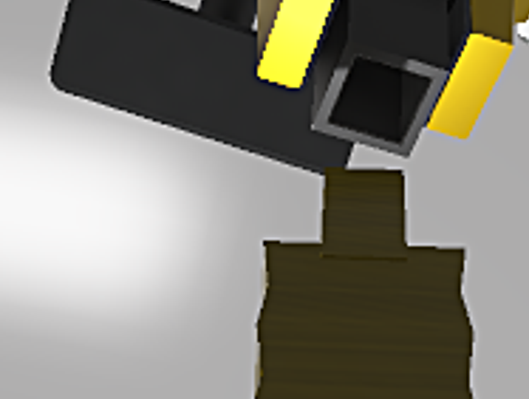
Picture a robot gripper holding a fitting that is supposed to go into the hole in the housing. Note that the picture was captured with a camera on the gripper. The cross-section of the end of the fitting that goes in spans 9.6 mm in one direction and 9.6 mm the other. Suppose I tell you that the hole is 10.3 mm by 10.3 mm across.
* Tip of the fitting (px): (361, 201)
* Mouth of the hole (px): (379, 101)
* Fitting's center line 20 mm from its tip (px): (361, 295)
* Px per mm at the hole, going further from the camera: 6.7
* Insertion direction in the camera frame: [0.09, -0.77, 0.63]
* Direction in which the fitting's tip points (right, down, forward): [0.08, -0.71, 0.70]
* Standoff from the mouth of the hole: 20.0 mm
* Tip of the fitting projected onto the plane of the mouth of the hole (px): (364, 108)
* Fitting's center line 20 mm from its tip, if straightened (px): (357, 307)
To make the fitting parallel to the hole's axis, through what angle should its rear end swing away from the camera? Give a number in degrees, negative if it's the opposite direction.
5.2
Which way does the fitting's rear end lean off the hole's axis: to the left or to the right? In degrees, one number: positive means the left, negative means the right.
-1.2
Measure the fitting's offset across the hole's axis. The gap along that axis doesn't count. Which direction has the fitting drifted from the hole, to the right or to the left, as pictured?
It has drifted to the left.
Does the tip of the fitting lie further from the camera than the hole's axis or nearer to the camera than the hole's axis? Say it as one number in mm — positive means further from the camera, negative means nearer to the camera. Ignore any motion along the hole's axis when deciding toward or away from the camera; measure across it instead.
1.1
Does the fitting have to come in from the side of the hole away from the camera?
Yes
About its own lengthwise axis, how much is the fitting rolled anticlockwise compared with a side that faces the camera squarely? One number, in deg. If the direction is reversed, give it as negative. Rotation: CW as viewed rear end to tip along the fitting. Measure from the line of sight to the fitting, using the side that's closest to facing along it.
-4.3
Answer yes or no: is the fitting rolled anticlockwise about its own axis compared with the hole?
Yes
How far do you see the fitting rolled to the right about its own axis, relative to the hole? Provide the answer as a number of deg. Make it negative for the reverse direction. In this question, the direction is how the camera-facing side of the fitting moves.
-16.8
